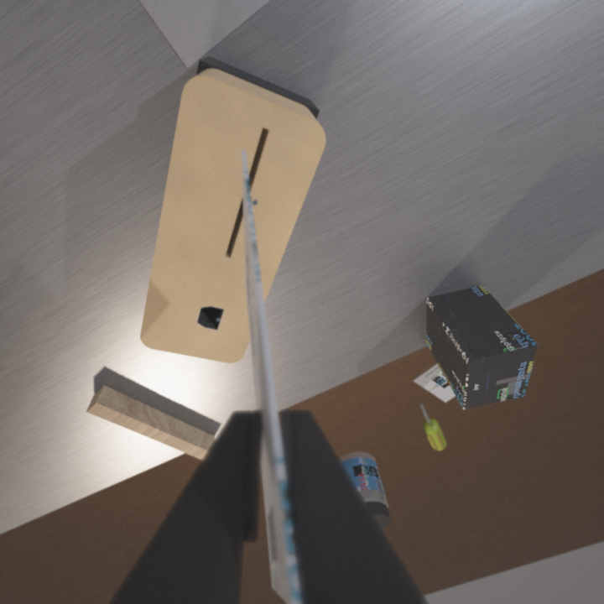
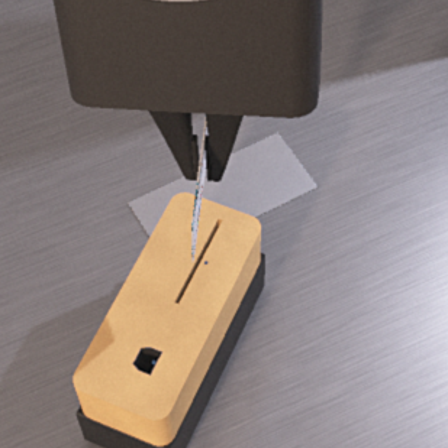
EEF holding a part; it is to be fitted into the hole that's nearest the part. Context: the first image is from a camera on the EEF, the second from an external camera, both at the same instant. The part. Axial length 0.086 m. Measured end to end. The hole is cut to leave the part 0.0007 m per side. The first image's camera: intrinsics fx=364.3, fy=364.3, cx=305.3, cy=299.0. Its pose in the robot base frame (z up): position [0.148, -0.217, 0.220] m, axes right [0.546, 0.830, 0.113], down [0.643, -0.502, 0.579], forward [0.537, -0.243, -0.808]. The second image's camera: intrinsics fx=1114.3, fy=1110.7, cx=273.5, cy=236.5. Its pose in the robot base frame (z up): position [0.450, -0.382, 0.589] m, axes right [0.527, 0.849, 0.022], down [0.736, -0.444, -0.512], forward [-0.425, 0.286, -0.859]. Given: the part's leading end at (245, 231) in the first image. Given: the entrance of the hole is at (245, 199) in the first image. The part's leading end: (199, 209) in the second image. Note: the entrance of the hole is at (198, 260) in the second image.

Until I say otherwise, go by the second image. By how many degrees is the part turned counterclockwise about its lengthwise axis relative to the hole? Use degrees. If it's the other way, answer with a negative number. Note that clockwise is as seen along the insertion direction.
17
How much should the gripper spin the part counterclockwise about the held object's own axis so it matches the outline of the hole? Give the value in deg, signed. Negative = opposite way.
-17
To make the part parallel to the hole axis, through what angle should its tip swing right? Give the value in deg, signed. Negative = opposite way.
1
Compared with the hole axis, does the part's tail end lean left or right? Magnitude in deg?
right, 1°
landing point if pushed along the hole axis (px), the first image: (247, 186)
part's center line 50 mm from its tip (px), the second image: (200, 184)
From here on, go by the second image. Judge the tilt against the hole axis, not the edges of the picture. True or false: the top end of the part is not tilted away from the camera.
True
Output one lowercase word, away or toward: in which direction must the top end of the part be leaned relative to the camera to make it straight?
away
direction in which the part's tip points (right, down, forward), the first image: [-0.16, -0.81, 0.57]
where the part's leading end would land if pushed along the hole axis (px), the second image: (202, 251)
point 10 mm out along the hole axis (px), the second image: (198, 250)
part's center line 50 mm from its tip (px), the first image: (261, 389)
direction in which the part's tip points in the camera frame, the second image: [-0.07, 0.21, 0.98]
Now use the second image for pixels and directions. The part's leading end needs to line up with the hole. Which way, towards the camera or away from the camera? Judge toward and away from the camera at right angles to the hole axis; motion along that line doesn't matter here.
towards
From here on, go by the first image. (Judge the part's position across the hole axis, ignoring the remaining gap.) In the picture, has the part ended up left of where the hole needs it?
No
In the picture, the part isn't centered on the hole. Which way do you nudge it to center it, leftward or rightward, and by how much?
Leftward, 0.8 mm
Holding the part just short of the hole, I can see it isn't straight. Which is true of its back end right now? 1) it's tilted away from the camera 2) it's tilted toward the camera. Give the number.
1
